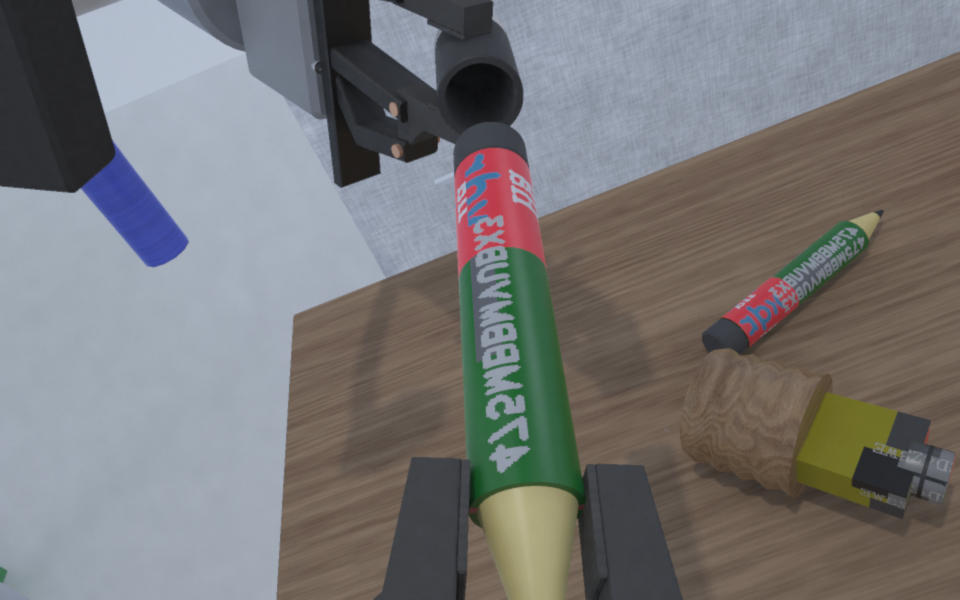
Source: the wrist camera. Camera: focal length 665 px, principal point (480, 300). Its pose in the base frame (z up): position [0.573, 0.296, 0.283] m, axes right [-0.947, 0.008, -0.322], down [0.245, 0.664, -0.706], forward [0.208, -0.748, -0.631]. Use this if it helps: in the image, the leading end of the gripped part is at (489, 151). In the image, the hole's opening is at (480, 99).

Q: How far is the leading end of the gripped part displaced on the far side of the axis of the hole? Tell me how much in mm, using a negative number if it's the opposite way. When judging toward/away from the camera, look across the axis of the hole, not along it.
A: 0.0

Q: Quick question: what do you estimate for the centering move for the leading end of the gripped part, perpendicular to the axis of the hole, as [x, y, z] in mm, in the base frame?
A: [-0.1, 0.0, 0.0]

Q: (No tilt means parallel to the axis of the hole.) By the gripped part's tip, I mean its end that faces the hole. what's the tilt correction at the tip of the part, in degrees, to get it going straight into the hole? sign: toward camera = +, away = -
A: -6.9°

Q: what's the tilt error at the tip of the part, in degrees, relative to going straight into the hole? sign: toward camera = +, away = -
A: +6.9°

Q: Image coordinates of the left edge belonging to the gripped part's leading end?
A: (457, 156)

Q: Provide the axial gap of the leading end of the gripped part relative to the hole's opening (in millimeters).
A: 30.1 mm

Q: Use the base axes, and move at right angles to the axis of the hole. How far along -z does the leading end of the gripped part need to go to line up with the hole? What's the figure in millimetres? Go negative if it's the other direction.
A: 0.0

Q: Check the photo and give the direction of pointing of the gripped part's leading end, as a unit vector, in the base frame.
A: [0.01, -0.99, 0.11]

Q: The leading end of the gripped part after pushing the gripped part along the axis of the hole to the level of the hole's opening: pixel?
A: (480, 99)

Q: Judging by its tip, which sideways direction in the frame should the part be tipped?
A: Left

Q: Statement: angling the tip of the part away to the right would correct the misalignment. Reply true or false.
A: false

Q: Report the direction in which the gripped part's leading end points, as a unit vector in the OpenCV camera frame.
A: [-0.05, -0.73, 0.68]

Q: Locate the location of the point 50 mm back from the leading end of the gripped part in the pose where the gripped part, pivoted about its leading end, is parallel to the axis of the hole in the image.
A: (512, 281)

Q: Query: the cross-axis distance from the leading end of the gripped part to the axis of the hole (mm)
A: 0.1 mm
